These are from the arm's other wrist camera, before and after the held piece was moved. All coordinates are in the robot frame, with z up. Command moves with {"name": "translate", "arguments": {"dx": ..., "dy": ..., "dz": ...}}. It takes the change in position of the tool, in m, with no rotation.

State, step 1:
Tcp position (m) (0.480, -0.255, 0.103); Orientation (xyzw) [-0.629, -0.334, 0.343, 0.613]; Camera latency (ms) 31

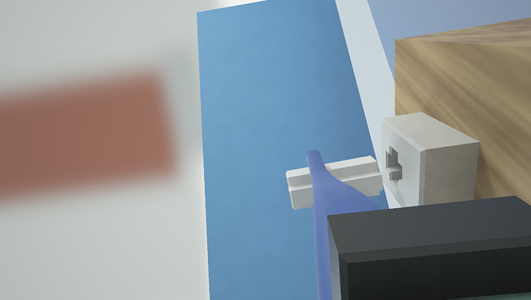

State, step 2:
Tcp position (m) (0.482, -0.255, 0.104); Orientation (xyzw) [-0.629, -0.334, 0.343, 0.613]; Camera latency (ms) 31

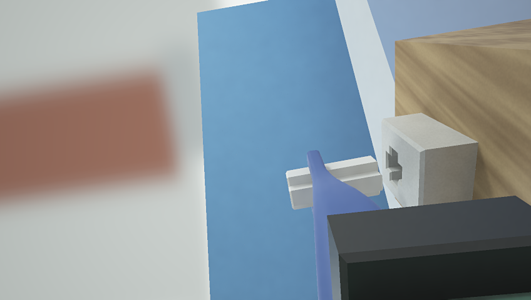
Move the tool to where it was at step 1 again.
{"name": "translate", "arguments": {"dx": -0.002, "dy": 0.000, "dz": -0.001}}
